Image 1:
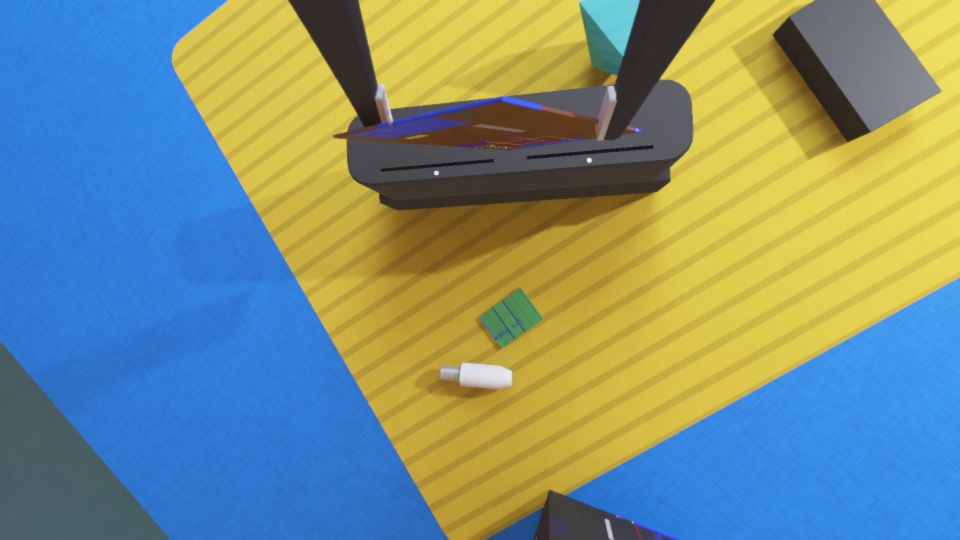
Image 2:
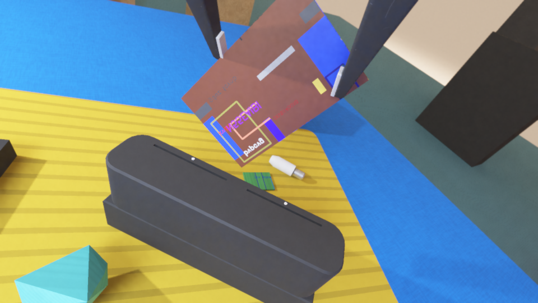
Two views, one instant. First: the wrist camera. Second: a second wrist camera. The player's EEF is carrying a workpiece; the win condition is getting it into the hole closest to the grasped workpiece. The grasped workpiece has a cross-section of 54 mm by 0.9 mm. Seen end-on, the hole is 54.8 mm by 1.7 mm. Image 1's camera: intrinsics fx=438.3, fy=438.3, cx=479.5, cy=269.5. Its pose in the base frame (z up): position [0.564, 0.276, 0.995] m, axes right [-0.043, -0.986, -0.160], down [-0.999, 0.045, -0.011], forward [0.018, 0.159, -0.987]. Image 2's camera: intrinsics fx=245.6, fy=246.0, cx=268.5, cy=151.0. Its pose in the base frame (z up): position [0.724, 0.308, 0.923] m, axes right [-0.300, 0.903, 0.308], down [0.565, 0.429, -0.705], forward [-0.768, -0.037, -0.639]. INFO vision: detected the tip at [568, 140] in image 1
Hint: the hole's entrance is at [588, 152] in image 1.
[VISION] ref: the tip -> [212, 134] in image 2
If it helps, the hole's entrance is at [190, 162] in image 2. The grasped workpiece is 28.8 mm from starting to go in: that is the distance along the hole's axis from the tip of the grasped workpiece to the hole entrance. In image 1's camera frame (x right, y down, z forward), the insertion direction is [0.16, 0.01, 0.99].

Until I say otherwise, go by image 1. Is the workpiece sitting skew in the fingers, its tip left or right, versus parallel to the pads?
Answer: Right

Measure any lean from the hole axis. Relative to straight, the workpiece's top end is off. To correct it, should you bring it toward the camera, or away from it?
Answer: away

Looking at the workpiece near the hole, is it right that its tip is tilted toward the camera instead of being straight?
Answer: No

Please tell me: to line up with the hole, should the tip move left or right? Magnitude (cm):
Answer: Right, 0.90 cm

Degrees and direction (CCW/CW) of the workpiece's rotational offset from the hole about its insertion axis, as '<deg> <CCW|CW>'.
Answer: 3 CW

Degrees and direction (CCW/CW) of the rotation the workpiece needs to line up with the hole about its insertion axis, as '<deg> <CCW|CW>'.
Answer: 3 CCW

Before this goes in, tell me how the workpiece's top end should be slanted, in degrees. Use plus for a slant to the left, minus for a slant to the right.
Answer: -24°

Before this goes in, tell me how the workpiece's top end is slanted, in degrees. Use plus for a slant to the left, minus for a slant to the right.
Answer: +24°

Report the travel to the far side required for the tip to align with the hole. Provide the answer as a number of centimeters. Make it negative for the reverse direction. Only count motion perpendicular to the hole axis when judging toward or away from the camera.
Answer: 0.52

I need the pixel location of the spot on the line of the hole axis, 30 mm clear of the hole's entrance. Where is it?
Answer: [595, 130]

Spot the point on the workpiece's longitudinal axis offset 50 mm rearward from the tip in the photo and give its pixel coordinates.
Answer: [493, 131]

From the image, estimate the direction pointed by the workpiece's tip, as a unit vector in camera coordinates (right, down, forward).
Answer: [0.59, -0.18, 0.78]

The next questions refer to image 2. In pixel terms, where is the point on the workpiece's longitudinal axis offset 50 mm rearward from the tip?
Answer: [274, 81]

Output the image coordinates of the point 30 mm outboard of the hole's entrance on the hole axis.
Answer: [195, 127]

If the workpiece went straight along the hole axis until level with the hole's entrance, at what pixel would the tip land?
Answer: [205, 166]

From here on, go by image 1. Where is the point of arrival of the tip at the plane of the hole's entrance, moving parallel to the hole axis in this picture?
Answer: [565, 160]

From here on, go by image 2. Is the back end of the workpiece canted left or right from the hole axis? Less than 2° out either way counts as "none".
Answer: Right

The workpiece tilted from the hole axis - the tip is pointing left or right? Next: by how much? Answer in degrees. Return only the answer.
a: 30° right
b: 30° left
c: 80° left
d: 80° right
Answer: b
